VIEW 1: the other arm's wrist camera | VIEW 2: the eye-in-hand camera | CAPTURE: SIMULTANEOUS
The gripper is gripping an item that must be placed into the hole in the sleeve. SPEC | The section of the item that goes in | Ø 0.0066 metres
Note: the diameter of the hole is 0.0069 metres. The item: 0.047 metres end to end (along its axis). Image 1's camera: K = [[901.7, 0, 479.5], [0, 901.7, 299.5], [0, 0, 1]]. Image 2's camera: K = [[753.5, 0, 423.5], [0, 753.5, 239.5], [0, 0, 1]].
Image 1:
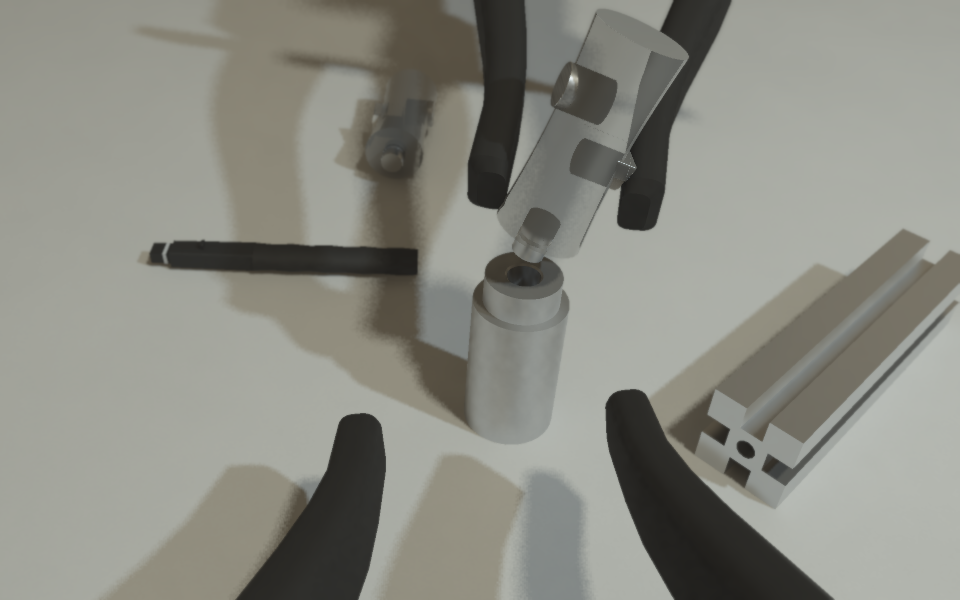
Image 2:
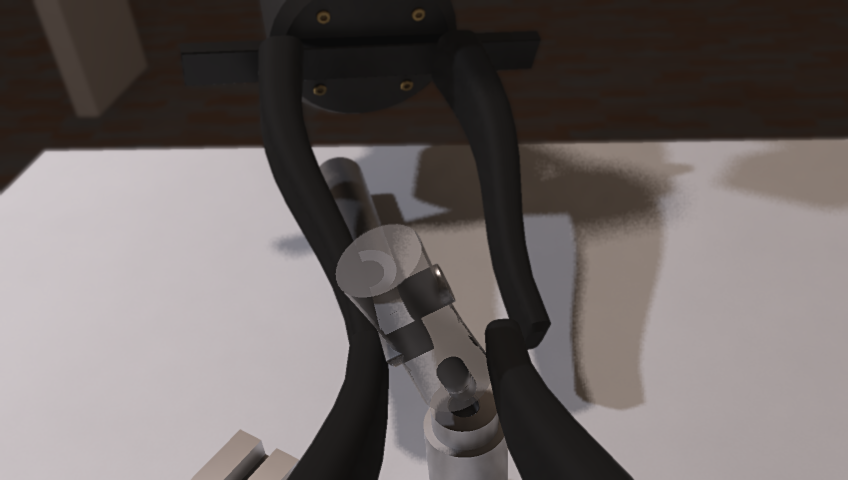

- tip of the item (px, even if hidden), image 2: [463, 389]
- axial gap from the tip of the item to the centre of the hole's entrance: 5.2 mm
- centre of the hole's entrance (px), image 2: [464, 404]
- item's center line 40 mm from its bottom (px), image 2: [392, 281]
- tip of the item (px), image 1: [526, 253]
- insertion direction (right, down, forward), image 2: [0.07, 0.81, 0.59]
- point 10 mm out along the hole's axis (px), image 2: [462, 374]
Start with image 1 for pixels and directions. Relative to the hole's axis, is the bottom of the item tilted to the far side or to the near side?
near side
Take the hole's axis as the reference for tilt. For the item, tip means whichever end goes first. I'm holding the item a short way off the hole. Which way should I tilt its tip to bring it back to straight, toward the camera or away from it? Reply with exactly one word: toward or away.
away
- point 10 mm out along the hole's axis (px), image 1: [529, 233]
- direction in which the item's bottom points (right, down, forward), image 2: [0.37, 0.65, 0.66]
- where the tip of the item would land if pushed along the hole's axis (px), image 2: [464, 404]
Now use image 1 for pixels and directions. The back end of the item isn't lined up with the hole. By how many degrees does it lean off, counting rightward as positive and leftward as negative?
+19°
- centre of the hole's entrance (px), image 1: [524, 274]
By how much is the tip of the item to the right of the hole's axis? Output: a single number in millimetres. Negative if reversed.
-0.1
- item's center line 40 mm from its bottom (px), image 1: [624, 68]
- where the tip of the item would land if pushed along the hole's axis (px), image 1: [523, 274]
